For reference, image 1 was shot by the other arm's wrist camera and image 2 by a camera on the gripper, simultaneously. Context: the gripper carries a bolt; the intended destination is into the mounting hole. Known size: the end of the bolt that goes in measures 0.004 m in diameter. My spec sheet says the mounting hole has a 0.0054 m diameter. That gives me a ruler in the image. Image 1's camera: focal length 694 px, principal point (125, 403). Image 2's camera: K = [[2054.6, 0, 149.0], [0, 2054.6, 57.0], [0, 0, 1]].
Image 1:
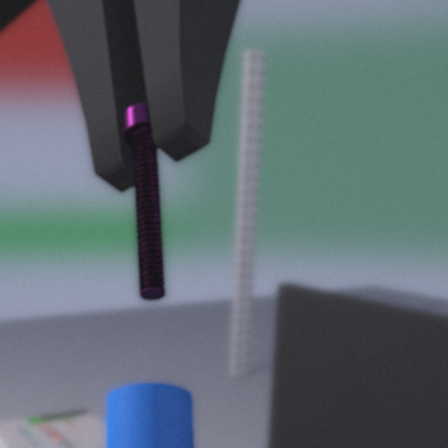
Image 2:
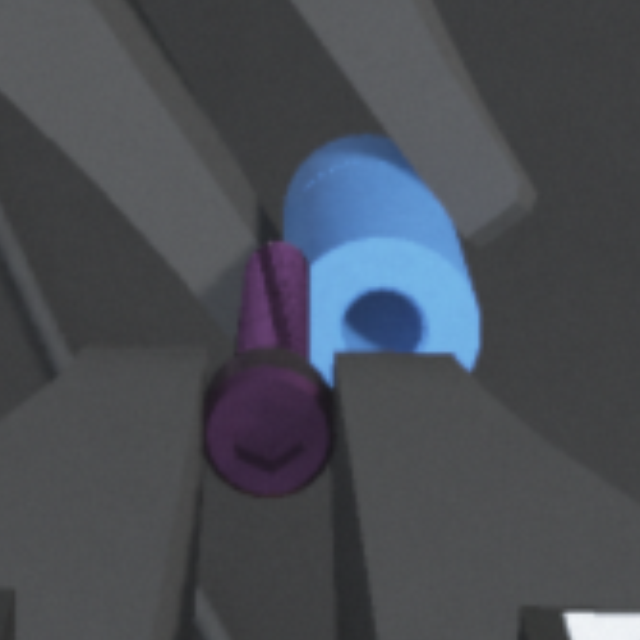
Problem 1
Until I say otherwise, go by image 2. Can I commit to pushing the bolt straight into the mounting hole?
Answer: No. Tilt the bolt's back end 4 degrees further from the camera, pivoting on its tip. Shift the bolt 6 mm to the right and 8 mm further from the camera. Then guide it straight in.

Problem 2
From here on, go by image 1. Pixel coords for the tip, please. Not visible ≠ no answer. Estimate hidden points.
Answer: (152, 295)

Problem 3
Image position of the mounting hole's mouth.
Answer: (149, 398)

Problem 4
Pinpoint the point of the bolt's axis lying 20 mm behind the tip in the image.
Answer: (146, 173)

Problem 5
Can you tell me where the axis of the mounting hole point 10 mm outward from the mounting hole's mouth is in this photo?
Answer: (148, 337)

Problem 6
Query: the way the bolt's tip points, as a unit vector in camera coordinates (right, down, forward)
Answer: [0.04, 0.96, -0.29]

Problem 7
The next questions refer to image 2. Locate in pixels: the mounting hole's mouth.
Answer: (381, 330)

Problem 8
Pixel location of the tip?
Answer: (277, 272)

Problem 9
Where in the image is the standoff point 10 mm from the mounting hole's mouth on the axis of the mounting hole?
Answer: (389, 385)

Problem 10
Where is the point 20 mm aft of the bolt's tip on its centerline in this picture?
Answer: (271, 369)

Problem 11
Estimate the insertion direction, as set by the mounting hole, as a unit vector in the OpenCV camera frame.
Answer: [0.06, -0.20, 0.98]

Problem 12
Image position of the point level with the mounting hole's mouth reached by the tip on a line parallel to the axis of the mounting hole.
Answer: (278, 218)

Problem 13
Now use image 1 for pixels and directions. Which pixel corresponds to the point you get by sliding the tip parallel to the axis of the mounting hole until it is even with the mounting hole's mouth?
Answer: (154, 371)

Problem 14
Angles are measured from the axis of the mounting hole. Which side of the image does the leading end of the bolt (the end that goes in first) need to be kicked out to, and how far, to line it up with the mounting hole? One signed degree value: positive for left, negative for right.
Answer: 2°
